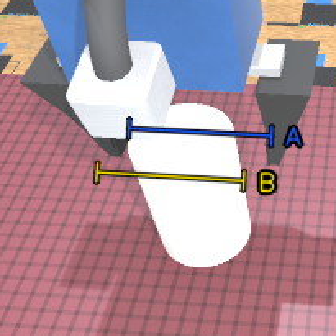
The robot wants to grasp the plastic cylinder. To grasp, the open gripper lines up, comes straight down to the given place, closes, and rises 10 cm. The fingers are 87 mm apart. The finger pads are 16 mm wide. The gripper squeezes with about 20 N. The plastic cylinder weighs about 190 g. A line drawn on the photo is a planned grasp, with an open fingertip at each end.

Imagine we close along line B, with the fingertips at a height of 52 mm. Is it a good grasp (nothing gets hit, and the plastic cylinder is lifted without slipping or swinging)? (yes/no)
yes
